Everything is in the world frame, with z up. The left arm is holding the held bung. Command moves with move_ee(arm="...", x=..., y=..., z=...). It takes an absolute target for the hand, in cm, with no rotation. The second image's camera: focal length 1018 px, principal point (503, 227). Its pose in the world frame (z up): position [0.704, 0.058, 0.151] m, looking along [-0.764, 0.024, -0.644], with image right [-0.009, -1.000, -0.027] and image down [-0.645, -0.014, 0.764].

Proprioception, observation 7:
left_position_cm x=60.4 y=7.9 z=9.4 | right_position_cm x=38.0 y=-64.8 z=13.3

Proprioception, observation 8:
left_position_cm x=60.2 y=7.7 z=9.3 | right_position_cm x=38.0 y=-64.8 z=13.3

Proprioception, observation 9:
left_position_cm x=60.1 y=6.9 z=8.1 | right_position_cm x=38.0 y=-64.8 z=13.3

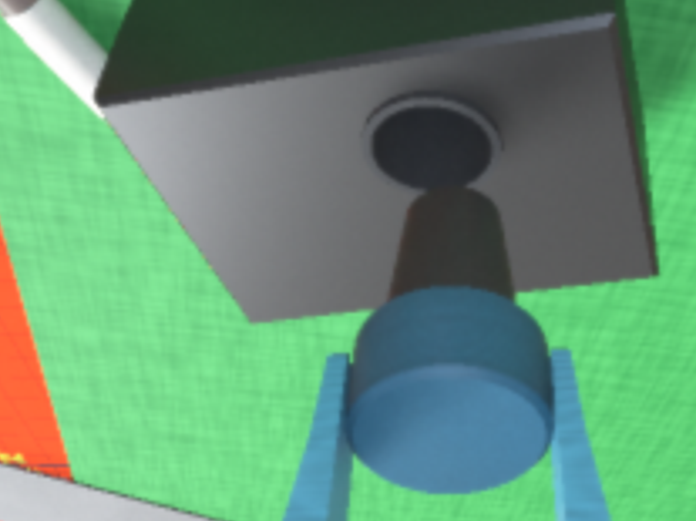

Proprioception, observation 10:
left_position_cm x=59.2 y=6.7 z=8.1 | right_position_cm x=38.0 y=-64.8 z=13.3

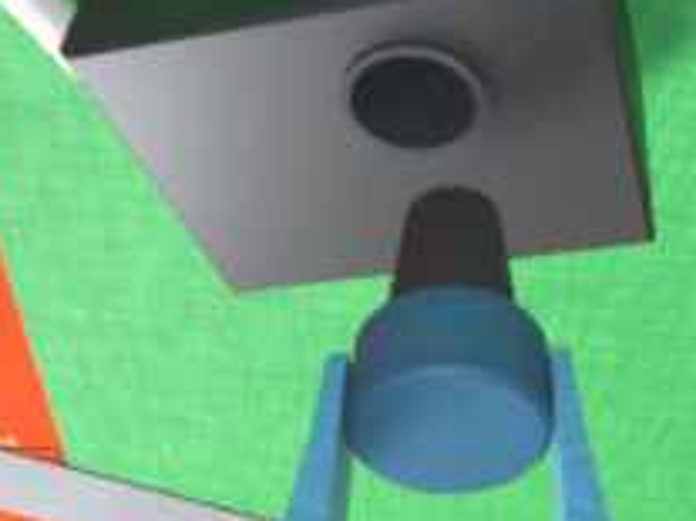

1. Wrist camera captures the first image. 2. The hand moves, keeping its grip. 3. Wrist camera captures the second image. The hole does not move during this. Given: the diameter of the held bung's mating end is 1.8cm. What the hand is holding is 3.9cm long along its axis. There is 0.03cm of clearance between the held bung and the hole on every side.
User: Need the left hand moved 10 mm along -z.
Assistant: move_ee(arm="left", x=59.2, y=6.7, z=7.1)
